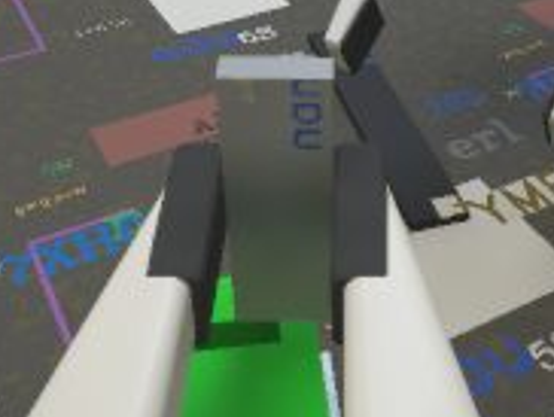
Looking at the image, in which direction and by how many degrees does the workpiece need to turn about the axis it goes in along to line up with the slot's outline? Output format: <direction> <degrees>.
counterclockwise 8

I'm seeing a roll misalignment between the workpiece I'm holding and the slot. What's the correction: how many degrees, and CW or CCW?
8° CCW

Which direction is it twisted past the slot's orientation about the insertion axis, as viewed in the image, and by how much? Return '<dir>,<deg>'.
clockwise,8

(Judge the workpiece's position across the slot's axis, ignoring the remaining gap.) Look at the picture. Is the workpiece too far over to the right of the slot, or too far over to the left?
right

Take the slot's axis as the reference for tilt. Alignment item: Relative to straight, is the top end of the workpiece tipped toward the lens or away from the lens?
The top end is tipped 3° toward the lens.

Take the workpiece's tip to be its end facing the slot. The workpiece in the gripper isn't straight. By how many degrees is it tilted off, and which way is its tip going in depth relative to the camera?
3°, tip away from the camera

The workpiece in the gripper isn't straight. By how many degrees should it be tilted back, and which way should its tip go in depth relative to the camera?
3°, tip toward the camera
